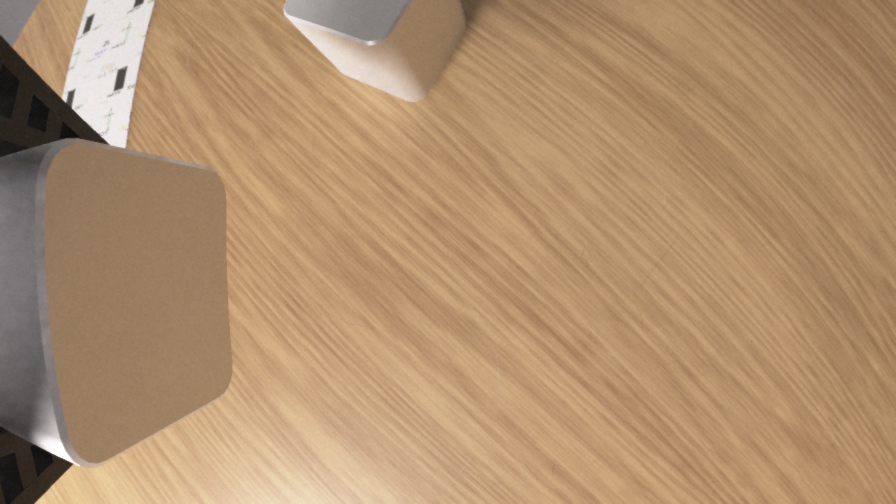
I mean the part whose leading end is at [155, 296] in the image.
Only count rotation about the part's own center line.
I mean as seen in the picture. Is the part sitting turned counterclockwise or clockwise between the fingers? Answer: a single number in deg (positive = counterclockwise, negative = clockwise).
5
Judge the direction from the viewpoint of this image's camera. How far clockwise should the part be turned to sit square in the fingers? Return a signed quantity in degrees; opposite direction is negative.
5
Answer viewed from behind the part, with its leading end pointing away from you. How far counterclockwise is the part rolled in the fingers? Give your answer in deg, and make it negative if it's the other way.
-5
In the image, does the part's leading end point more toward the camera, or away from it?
Toward
